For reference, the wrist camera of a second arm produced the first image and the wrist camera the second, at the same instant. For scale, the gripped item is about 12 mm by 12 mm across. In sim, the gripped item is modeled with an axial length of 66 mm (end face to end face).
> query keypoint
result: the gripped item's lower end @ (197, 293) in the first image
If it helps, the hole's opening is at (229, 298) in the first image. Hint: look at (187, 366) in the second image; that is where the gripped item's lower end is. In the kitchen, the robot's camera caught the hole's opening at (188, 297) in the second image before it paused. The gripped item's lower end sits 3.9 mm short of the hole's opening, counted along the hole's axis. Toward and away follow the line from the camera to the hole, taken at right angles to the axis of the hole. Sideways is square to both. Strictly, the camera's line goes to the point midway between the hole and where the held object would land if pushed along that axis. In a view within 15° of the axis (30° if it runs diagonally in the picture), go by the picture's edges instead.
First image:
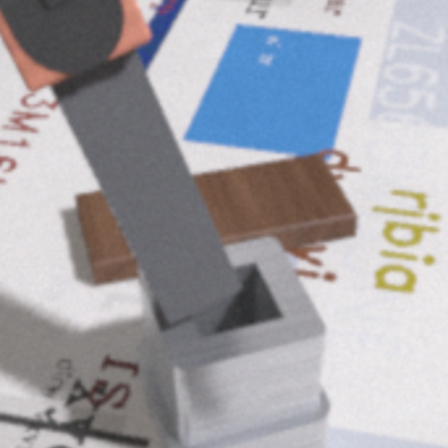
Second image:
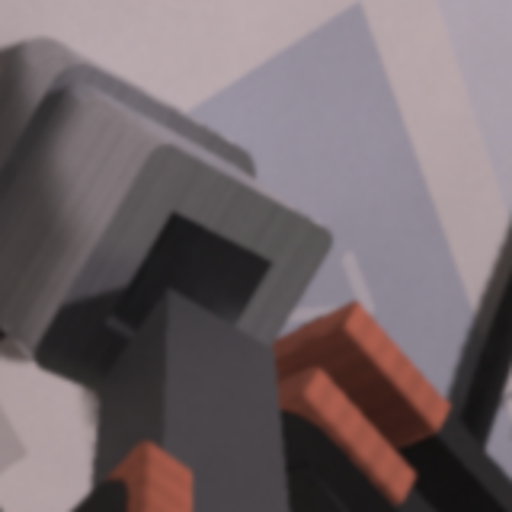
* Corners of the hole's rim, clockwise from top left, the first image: (176, 280), (255, 262), (284, 317), (200, 338)
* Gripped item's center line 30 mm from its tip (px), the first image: (111, 111)
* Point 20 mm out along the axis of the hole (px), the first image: (226, 198)
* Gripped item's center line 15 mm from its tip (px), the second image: (186, 445)
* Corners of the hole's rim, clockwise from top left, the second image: (172, 210), (273, 262), (203, 379), (99, 333)
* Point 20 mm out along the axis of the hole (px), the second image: (294, 386)
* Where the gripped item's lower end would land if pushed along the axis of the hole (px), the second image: (168, 349)
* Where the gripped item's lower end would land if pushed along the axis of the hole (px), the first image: (198, 311)
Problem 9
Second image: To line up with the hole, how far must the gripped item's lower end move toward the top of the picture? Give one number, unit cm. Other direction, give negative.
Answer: 0.50
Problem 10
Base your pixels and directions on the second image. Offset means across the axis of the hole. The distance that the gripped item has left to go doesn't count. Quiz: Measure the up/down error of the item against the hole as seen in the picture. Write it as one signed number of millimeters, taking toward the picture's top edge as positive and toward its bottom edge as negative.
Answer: -5.0 mm
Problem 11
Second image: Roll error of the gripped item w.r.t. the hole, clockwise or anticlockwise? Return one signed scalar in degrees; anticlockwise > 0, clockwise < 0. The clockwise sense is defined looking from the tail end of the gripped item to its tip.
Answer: 1.9
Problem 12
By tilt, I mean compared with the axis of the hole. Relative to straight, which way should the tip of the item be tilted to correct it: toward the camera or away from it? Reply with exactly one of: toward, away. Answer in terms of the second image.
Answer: toward
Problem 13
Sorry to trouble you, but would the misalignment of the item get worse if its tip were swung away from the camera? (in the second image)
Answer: Yes
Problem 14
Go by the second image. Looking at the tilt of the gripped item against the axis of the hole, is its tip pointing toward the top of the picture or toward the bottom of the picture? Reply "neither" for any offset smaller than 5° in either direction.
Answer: Up
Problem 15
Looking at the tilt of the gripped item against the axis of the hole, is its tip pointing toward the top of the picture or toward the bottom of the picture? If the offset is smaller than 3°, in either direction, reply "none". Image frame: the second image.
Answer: Up
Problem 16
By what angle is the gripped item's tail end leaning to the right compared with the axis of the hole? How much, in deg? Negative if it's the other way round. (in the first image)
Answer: -20.6
